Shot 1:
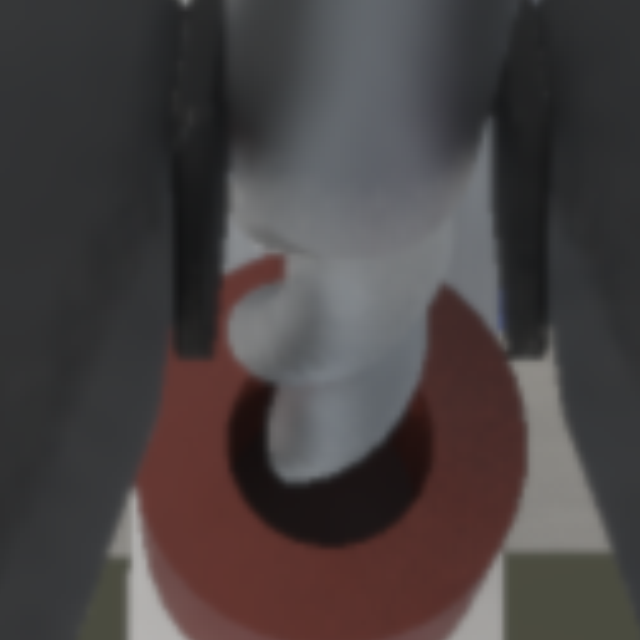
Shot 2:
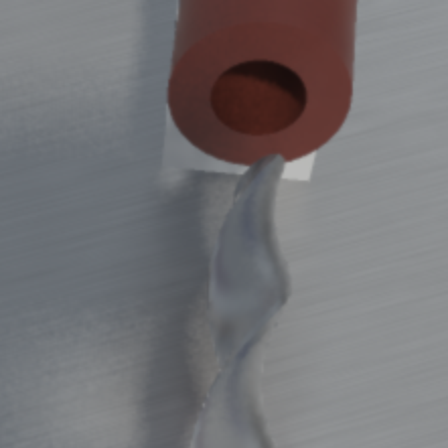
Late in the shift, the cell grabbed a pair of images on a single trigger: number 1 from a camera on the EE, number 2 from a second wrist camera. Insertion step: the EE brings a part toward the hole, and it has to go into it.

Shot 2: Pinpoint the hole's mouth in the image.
[258, 98]

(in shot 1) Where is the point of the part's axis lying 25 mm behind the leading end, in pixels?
[332, 292]

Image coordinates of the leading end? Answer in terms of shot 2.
[258, 180]

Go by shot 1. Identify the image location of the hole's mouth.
[330, 440]

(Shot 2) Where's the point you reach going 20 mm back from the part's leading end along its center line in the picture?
[247, 305]

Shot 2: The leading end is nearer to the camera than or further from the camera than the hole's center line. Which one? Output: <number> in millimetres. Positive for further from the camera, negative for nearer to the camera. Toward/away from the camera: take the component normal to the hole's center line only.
0.1

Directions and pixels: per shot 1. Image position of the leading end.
[319, 392]

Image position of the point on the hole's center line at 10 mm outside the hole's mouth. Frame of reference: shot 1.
[335, 408]

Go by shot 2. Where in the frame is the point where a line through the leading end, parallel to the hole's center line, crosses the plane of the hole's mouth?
[266, 99]

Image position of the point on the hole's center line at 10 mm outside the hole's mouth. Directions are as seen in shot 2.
[253, 154]

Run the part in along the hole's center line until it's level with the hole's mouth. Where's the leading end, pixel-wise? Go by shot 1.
[313, 440]

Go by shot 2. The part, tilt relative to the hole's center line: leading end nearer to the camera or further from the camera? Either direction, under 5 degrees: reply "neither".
neither
